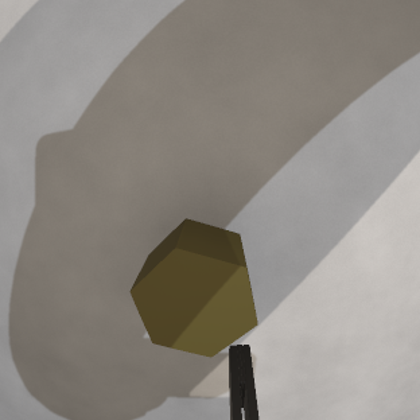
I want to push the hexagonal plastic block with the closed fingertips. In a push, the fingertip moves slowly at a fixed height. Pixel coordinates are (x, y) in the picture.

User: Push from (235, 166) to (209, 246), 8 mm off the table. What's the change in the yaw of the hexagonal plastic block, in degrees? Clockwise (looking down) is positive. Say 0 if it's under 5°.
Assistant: 0
